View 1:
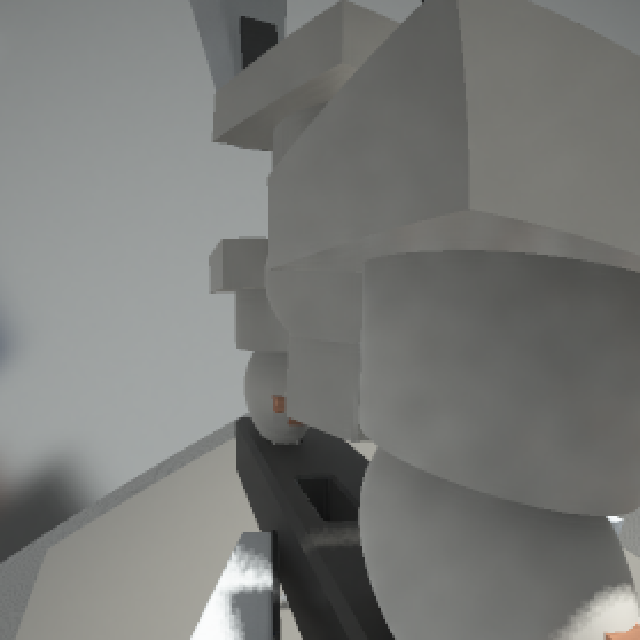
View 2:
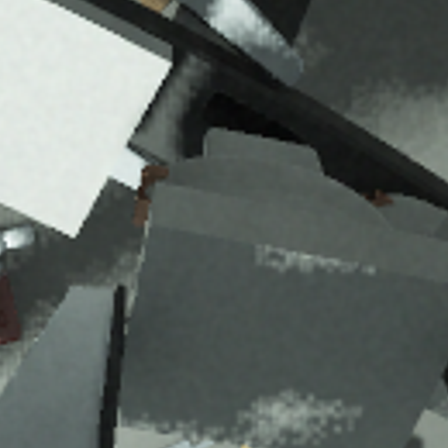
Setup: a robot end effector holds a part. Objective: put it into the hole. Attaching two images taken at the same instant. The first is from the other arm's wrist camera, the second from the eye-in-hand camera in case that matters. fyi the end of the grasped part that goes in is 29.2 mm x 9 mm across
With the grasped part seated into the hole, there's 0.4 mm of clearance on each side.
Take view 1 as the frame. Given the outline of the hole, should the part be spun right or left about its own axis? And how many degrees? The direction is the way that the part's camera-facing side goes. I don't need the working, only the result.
Left, 18.0°
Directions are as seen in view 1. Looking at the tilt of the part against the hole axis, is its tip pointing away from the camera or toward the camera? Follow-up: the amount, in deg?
Toward, 1.2°
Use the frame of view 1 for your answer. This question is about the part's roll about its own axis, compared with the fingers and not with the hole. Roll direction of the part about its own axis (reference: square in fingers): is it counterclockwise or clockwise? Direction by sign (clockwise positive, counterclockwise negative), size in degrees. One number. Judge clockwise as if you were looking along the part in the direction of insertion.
+8.4
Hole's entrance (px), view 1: (328, 494)
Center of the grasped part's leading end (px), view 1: (330, 427)
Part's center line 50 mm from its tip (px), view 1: (343, 213)
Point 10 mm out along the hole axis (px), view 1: (329, 455)
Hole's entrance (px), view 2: (253, 130)
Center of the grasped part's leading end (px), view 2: (259, 152)
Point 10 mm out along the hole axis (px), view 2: (256, 142)
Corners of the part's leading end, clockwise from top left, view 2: (210, 126), (314, 148), (306, 177), (203, 156)
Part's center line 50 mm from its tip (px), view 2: (274, 251)
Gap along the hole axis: 17.0 mm
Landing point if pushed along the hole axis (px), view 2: (253, 130)
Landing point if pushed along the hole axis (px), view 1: (328, 494)
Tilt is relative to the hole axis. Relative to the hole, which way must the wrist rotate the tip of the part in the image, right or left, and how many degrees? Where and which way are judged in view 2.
Left, 1.8 degrees
